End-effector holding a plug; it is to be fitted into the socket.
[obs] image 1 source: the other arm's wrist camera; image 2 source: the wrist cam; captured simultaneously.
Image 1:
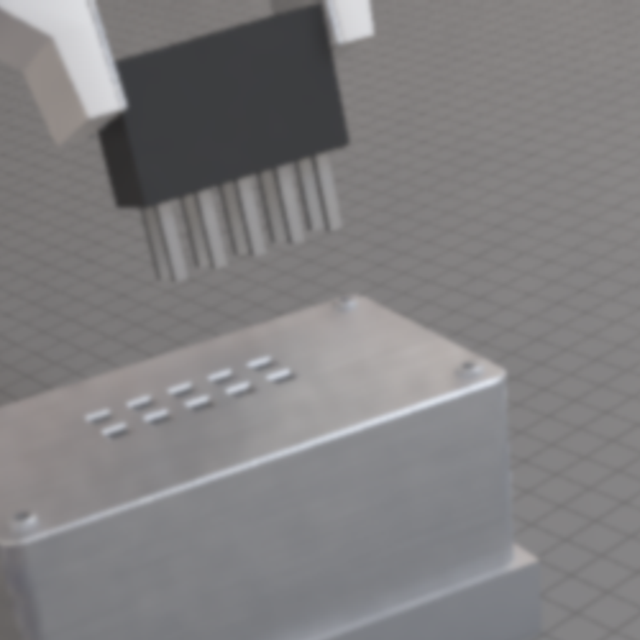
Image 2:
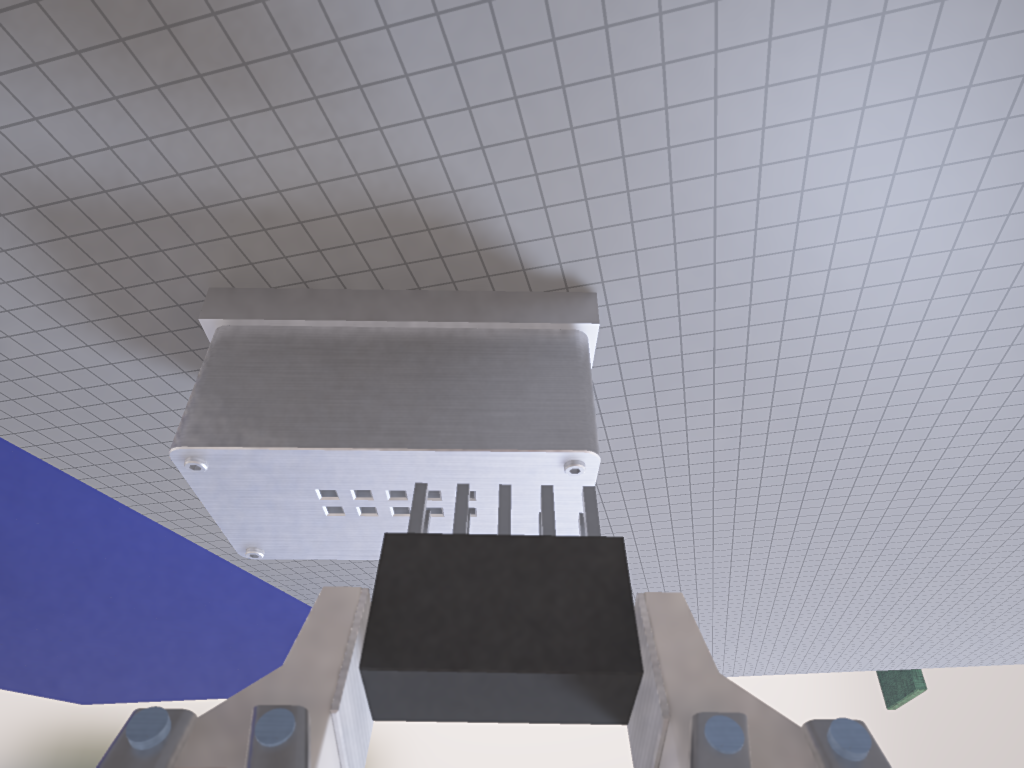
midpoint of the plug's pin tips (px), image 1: [249, 253]
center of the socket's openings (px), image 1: [192, 396]
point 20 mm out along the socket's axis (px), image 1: [174, 286]
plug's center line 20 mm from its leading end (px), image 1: [224, 143]
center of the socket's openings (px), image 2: [398, 503]
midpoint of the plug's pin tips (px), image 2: [504, 502]
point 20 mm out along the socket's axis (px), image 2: [389, 585]
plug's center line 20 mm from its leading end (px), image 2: [503, 592]
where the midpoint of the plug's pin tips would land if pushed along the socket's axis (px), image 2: [505, 446]
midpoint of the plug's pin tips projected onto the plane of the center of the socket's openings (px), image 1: [258, 320]

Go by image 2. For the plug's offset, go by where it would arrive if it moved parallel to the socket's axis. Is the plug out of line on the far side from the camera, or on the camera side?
On the camera side, 27.0 mm.

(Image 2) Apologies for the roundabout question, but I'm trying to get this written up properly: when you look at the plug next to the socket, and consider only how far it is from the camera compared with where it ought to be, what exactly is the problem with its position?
It's too close to the camera

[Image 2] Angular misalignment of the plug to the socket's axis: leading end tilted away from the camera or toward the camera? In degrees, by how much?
11° away

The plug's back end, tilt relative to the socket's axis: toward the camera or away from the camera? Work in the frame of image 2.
toward

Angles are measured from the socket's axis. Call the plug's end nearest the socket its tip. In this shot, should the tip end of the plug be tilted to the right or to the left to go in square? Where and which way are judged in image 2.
It should be tilted to the left.

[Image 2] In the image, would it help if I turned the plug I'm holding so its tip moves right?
No

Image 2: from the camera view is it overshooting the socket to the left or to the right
to the right

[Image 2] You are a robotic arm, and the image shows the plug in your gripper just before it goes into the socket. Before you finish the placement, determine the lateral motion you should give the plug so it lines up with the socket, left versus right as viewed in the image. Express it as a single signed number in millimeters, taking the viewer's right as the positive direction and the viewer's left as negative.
-22.6 mm
